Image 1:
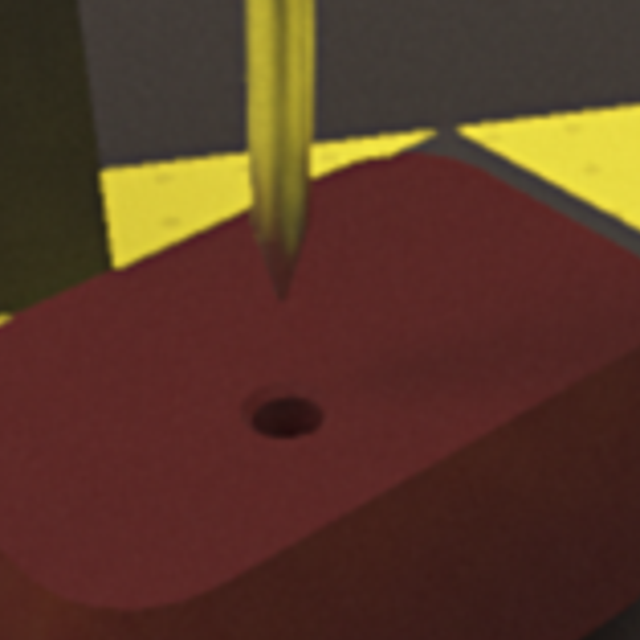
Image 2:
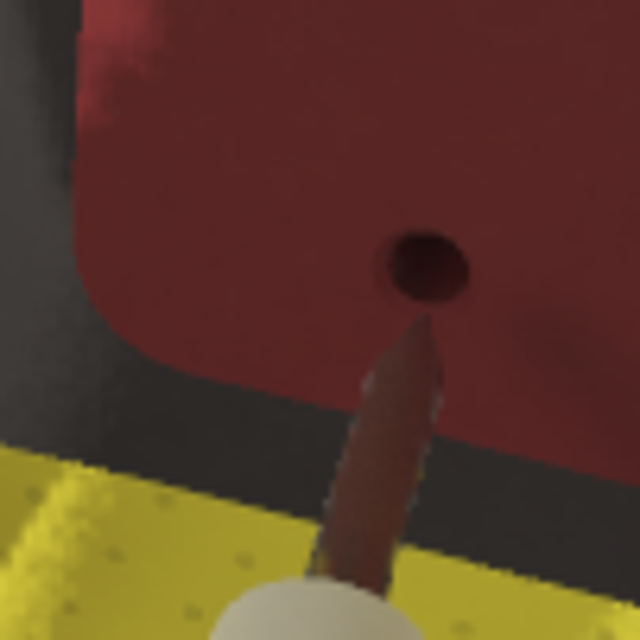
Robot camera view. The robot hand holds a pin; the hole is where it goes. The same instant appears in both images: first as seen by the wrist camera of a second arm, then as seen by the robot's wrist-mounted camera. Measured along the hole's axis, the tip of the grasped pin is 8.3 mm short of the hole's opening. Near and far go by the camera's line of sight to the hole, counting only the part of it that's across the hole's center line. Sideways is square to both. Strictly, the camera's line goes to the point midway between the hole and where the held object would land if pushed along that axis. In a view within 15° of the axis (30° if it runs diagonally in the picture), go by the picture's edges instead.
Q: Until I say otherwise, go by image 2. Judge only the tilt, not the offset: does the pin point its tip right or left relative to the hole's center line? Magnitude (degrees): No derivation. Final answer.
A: Left, 5°
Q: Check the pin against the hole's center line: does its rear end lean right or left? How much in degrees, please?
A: Right, 5°
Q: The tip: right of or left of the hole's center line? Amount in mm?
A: Right, 1.3 mm
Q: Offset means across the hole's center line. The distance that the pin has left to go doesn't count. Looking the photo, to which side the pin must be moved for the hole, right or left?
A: Left
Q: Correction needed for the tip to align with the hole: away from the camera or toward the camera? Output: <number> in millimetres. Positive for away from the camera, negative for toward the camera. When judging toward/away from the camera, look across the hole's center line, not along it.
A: 2.7
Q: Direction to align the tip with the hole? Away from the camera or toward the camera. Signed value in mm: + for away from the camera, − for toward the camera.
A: 2.7
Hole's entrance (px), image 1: (287, 409)
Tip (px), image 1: (281, 300)
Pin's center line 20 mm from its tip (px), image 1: (279, 58)
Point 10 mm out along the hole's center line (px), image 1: (278, 303)
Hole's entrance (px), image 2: (425, 275)
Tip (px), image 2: (425, 319)
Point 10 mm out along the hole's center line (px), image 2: (384, 355)
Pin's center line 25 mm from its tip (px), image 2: (350, 572)
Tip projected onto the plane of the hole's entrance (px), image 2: (457, 254)
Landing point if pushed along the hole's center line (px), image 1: (288, 386)
